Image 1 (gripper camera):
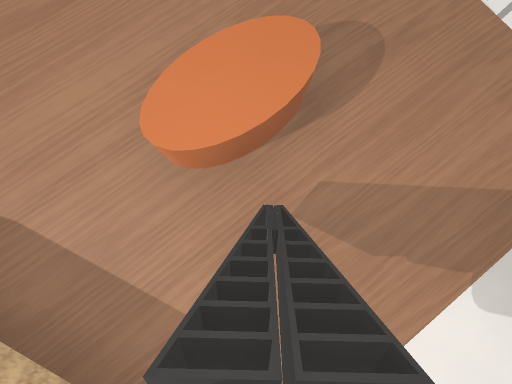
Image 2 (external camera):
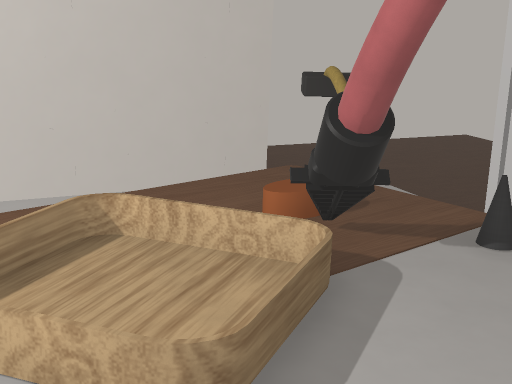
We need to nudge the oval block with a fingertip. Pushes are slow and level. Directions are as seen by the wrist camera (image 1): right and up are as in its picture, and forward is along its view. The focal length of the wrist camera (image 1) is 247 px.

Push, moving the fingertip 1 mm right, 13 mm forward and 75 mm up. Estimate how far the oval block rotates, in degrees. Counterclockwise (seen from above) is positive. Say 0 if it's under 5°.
29

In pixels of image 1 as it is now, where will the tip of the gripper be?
(271, 93)

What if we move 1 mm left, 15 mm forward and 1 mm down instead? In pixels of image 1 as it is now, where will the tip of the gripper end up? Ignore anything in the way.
(269, 215)

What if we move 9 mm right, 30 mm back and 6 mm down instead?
(297, 237)

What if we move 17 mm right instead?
(302, 217)

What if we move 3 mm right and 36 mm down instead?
(277, 281)
